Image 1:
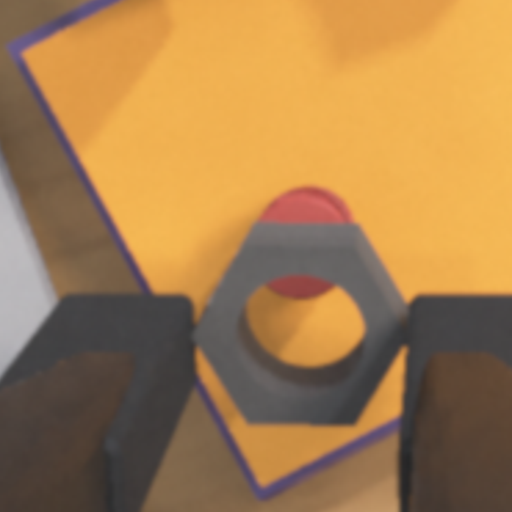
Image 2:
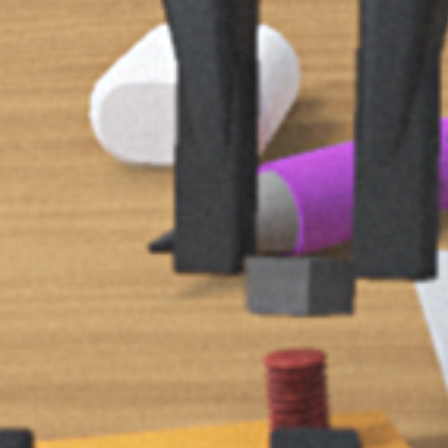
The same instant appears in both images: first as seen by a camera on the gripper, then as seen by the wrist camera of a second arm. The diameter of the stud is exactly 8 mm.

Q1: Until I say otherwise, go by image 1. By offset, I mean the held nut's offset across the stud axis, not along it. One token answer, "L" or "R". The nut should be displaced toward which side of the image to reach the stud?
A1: L

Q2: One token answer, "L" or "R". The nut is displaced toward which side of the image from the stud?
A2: R

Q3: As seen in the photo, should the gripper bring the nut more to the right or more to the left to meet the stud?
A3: It should bring it more to the left.

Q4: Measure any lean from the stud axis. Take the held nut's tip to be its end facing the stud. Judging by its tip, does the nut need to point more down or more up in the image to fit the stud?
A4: down

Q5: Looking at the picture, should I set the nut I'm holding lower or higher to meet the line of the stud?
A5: higher

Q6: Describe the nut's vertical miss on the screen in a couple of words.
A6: Too far down

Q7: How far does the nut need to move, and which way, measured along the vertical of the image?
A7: 4 mm toward the top
